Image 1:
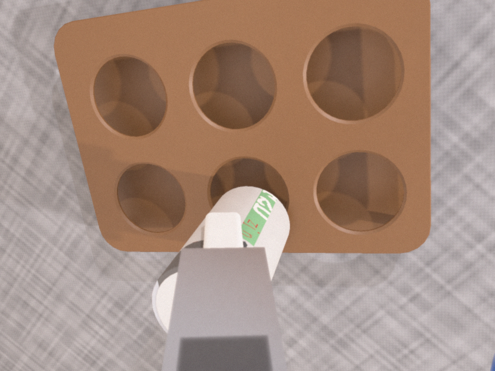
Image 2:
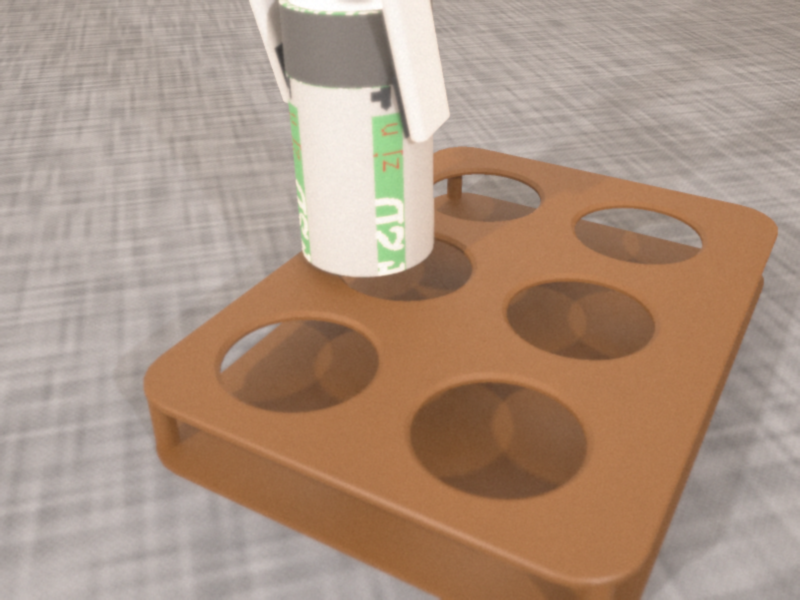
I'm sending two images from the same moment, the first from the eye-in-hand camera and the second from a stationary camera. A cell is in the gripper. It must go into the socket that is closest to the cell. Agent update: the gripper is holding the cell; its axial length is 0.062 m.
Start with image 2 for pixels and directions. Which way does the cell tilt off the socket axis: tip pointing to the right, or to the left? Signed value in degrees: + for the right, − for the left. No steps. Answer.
2
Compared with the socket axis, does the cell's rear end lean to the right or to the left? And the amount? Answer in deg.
2° left
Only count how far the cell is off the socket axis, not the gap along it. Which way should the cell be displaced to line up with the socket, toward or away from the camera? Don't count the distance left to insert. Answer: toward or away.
toward
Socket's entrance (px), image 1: [247, 197]
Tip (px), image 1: [251, 222]
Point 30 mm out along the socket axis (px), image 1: [225, 227]
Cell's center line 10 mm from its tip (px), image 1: [245, 233]
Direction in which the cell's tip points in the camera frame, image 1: [0.26, -0.38, 0.89]
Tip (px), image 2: [368, 245]
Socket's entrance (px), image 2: [405, 262]
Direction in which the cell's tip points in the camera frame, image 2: [0.02, 0.85, 0.53]
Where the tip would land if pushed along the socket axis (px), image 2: [368, 253]
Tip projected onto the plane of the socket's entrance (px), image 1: [252, 219]
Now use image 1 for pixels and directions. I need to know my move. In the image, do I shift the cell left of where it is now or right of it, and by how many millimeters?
Left of it, 2.4 mm
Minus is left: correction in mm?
-2.4 mm
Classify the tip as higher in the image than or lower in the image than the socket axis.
Lower
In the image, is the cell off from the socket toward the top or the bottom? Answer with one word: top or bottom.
bottom
